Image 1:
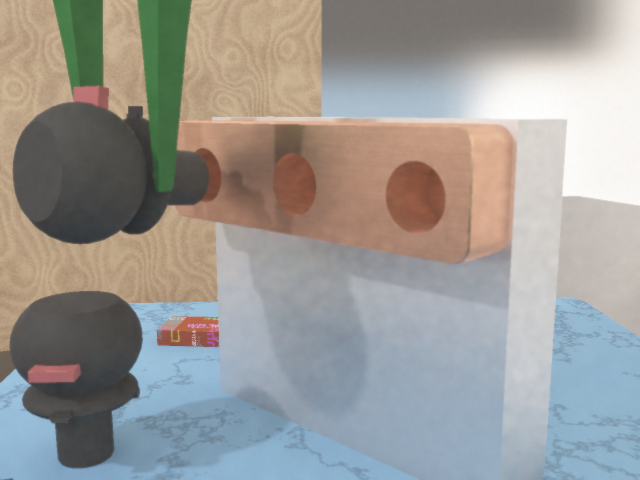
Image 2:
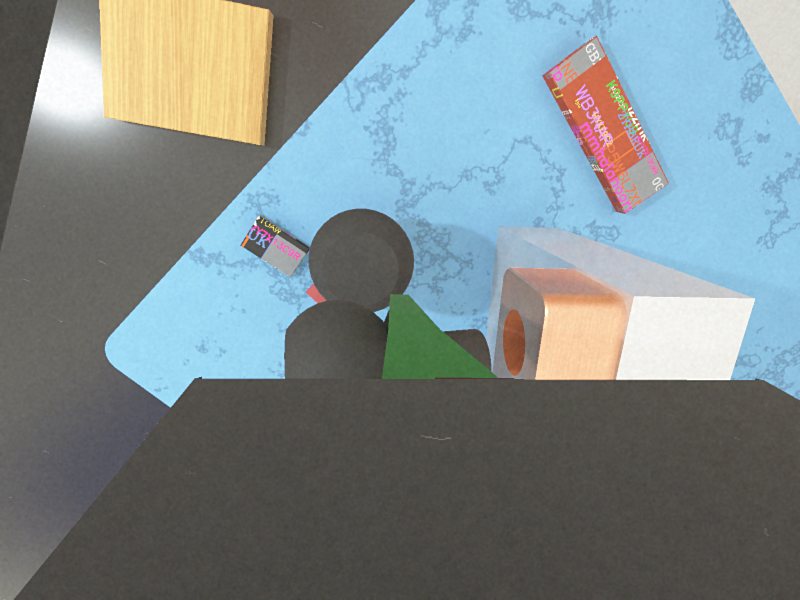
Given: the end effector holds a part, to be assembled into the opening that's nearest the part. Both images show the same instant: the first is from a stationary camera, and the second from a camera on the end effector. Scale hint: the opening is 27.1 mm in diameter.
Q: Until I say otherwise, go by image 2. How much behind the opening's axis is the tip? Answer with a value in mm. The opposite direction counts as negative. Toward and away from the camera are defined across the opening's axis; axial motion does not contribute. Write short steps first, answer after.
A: Image 2: tip at [480, 359], opening at [513, 342]
Image 1: tip at [192, 178], opening at [204, 175]
Let g be the gap along the axis, d the offset away from image 2's camera, and s the offset downward in image 2
s ≈ 7.1 mm
In image 2 it looks 13.3 mm out along the axis: 0.95 g + 0.32 d - 0.01 s = 13.3
In image 1 it looks 1.0 mm across the axis (down is positive): 0.95 d - 0.31 s = 1.0
Solving: g = 12.9 mm, d = 3.4 mm
Answer: 3.4
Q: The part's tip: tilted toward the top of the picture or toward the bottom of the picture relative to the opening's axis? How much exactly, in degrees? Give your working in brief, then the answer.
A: Tip at [480, 359]
50 mm back along its center line: [359, 371]
If it were straight, that would be at [358, 358]
The difference has a component of 12.3 px toward the bottom of the picture
At about 2.53 px/mm, that's 12.3 / 2.53 = 4.9 mm
Its rear end leans asin(4.9 / 50) = 6° that way, so its tip points toward the top of the picture
Answer: Up, 6 degrees
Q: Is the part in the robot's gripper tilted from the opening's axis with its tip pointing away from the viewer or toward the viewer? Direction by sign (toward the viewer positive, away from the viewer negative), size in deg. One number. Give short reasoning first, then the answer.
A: If it were straight, the part would be seen about 75° from end-on
It's seen about 71° from end-on
Its rear end leans 75 - 71 = 4° toward the viewer, so its tip points away from the viewer
Answer: -4
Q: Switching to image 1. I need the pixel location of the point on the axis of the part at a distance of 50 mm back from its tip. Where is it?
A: [97, 174]
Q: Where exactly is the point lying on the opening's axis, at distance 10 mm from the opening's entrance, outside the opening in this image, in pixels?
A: [187, 176]
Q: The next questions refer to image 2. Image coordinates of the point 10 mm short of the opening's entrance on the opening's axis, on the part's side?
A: [489, 342]
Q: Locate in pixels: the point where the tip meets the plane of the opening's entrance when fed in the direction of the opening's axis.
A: [510, 359]
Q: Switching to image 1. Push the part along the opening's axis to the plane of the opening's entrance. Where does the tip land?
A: [214, 176]
